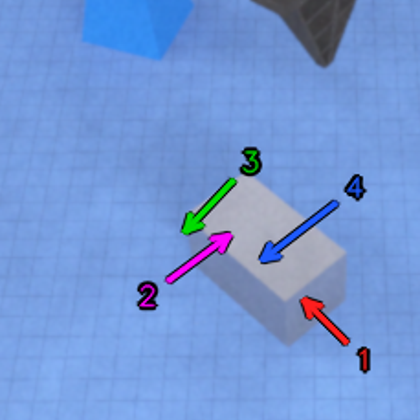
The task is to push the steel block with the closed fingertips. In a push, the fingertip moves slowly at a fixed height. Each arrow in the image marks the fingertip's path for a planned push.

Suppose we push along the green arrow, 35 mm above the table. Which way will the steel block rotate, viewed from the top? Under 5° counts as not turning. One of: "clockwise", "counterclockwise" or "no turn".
counterclockwise
